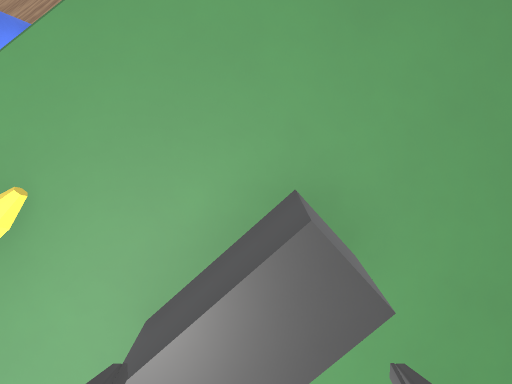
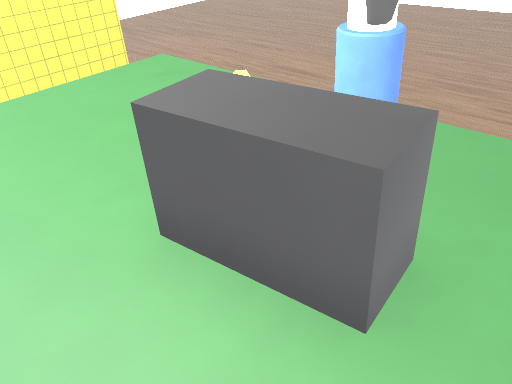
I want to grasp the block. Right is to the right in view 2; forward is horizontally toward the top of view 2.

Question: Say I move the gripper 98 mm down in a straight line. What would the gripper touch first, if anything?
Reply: The block
